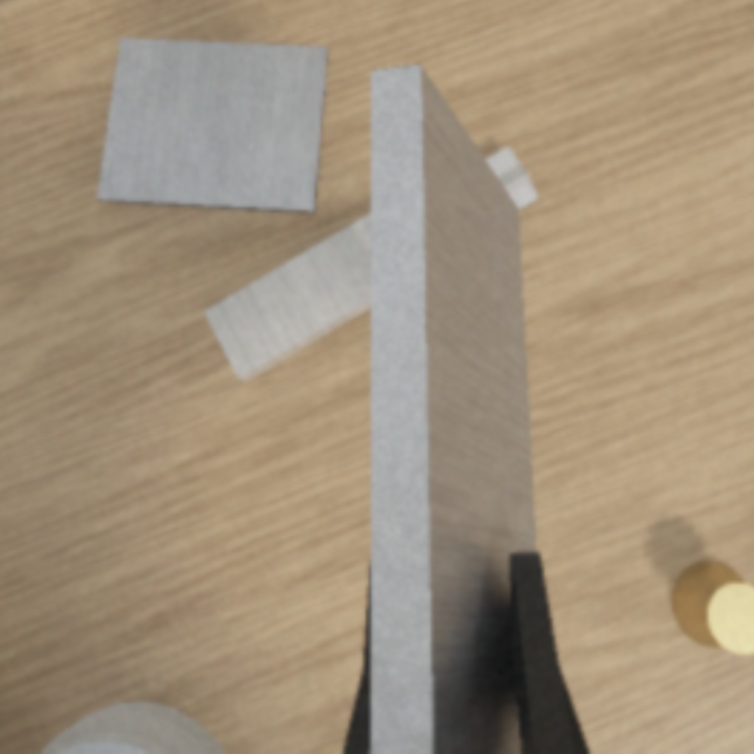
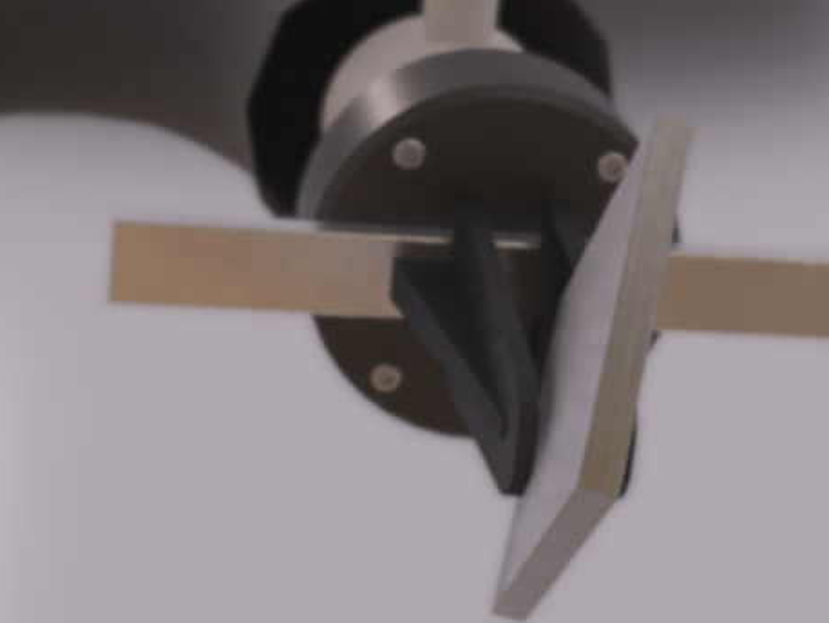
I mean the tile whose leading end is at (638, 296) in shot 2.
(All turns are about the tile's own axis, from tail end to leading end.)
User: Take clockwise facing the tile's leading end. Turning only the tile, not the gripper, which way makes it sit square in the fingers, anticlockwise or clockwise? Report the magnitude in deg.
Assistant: anticlockwise, 14°
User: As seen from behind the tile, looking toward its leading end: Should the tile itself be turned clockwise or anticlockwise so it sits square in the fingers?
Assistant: clockwise
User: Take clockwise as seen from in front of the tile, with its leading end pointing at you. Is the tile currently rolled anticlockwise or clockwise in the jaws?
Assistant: clockwise
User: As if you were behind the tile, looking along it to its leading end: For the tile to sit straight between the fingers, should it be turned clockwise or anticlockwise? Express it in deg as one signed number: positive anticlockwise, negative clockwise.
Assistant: -14
